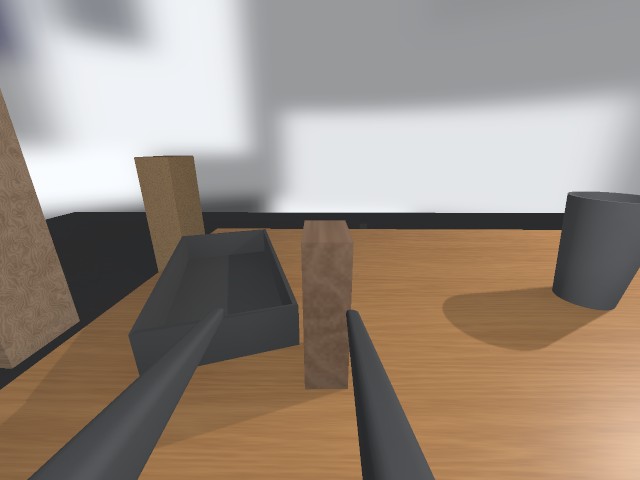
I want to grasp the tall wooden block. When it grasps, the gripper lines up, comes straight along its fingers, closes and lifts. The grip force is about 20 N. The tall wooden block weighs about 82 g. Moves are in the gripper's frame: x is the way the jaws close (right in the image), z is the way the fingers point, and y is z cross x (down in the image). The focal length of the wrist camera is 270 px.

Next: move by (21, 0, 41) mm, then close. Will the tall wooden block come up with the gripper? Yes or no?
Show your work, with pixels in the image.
Open fingertips: (277, 276) and (373, 277)
Their height above the table: 71 mm
Way in: clear.
The fingers overlap it by 23 mm from their tips.
Width at the pads: 28 mm
Once gripped, the pads press on it head-on.
Weight: about 82 g
Center of mass: (325, 302)
The pads can hold that.
Answer: Yes

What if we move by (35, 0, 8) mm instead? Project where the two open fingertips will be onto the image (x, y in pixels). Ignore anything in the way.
(293, 304) and (410, 306)

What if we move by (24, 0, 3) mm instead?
(270, 309) and (391, 310)
